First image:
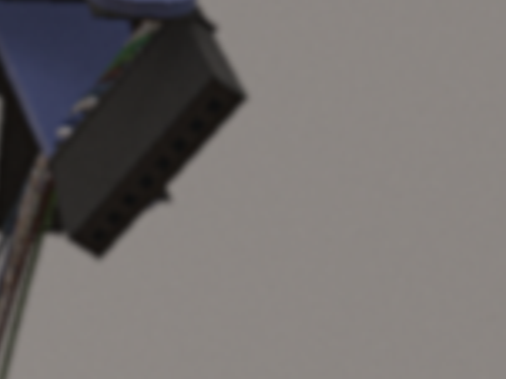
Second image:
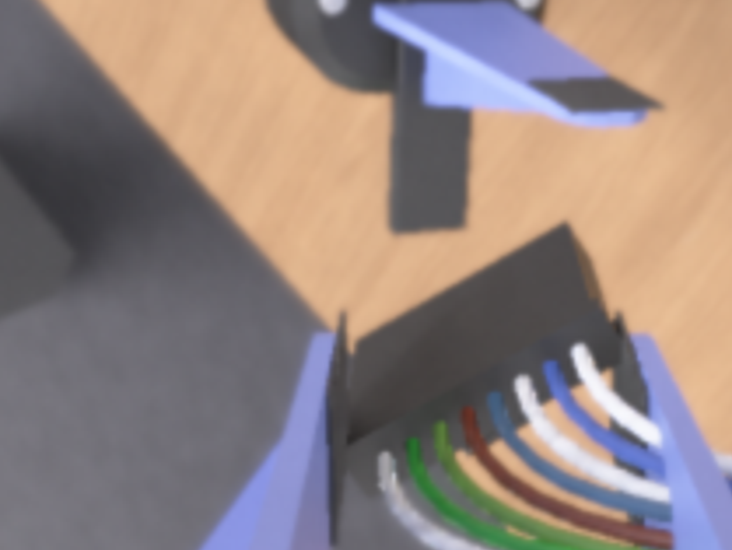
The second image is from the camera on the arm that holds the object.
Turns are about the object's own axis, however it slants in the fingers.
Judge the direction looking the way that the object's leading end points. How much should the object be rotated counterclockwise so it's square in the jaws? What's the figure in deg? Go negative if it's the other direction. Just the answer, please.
-32

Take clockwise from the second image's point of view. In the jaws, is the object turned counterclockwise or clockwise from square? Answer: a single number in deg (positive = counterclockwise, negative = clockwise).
32
